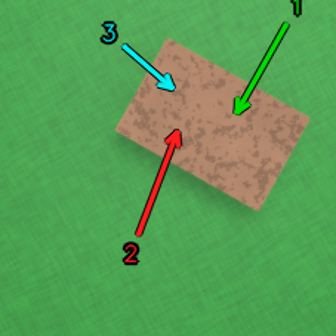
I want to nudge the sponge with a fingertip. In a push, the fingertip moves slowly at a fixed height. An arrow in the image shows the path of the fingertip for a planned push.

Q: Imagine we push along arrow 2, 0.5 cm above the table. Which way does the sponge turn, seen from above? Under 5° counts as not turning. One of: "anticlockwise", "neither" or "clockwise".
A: clockwise
